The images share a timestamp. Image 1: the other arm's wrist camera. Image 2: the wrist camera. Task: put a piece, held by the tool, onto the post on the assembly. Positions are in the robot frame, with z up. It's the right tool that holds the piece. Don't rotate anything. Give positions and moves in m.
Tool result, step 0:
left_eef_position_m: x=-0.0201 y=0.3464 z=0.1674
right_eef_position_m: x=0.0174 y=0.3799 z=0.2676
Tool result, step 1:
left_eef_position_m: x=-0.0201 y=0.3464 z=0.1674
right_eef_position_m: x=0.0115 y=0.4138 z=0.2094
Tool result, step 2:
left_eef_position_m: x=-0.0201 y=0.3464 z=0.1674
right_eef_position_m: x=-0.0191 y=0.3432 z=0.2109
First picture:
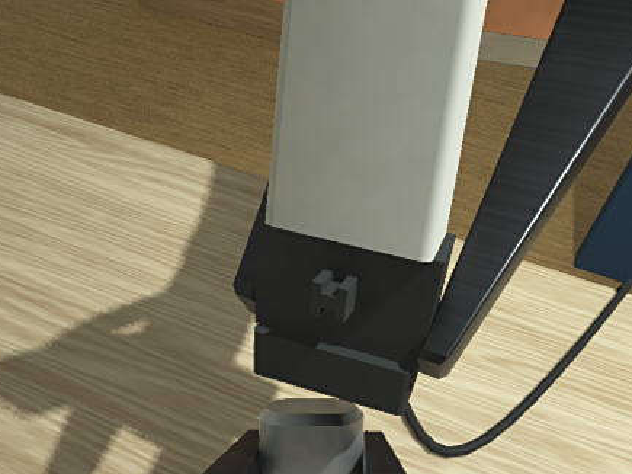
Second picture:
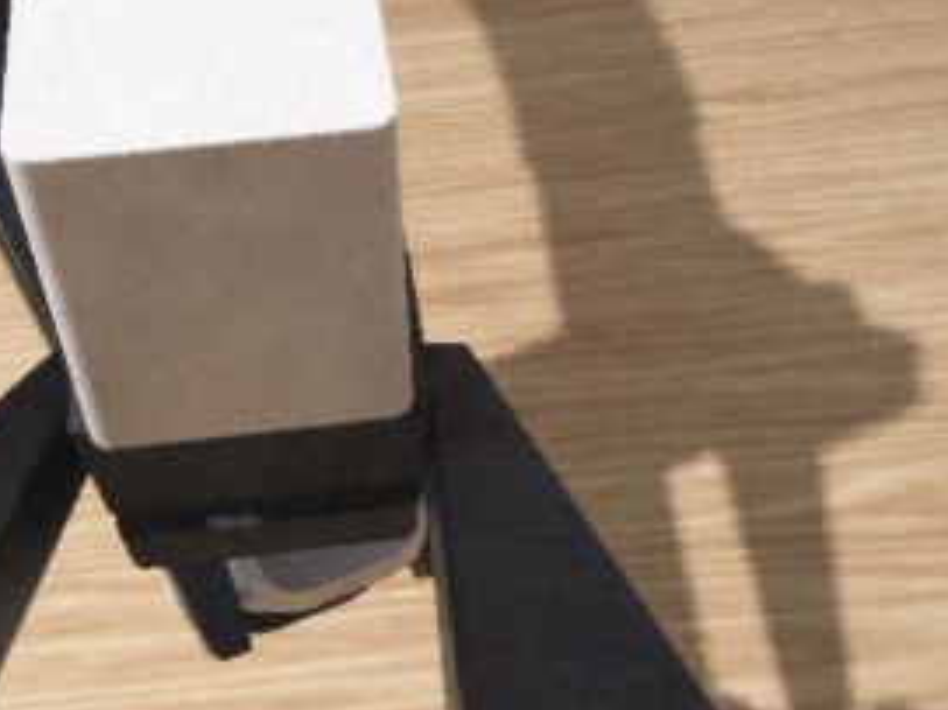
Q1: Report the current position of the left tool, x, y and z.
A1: x=-0.0201 y=0.3464 z=0.1674
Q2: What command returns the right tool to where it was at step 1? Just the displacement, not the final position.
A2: x=0.0306 y=0.0706 z=-0.0015
